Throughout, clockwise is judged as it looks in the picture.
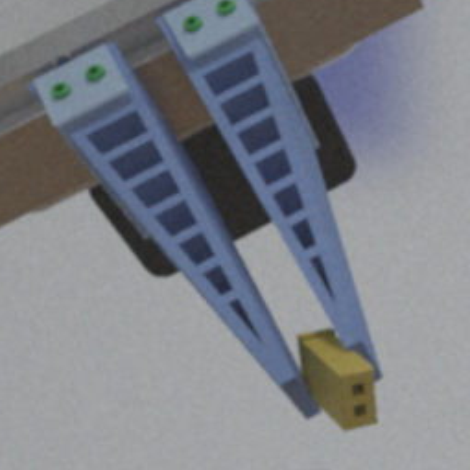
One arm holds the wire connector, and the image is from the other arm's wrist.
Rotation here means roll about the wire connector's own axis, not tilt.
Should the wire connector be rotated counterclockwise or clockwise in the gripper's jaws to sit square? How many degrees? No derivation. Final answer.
24° counterclockwise
